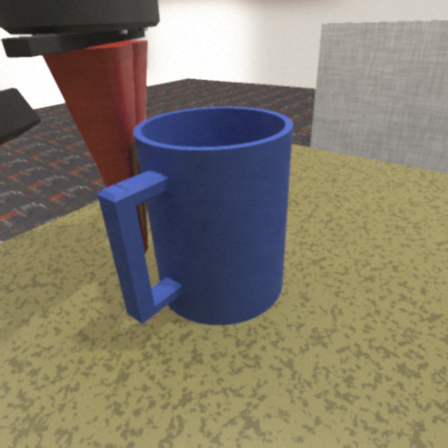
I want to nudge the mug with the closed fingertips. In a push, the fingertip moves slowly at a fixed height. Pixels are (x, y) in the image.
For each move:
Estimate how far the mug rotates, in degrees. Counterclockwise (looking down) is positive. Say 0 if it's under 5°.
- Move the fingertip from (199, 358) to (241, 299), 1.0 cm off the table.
21
